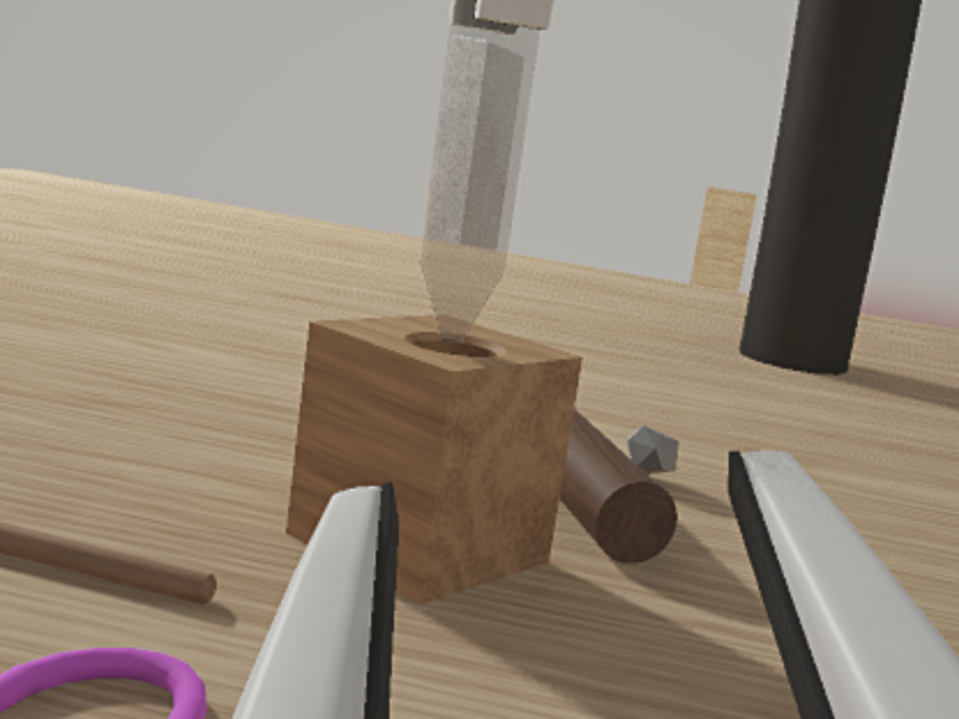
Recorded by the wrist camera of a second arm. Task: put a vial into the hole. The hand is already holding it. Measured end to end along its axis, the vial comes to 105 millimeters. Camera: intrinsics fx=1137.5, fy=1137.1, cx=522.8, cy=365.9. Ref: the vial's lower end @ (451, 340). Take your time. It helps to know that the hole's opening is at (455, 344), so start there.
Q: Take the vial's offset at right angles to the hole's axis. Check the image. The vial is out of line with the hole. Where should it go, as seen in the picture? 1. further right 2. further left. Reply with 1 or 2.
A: 1

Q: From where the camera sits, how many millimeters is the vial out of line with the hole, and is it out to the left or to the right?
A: 1.2 mm, to the left

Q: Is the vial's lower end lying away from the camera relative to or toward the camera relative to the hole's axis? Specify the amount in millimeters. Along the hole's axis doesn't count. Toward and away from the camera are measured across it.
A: Hard to tell from this view: probably between 15.0 mm toward and 1.0 mm toward. I'd look again from closer, or from another side.

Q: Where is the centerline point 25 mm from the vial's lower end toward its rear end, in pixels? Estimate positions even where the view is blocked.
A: (463, 253)

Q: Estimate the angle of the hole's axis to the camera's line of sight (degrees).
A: 78

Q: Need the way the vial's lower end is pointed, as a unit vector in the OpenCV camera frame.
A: [-0.15, 0.97, 0.21]

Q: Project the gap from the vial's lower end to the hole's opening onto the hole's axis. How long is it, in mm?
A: 1.9 mm

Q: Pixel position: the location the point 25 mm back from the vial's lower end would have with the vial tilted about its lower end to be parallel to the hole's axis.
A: (463, 253)

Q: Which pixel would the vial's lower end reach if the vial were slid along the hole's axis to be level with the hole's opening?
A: (450, 347)

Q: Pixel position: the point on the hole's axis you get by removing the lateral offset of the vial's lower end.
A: (456, 337)
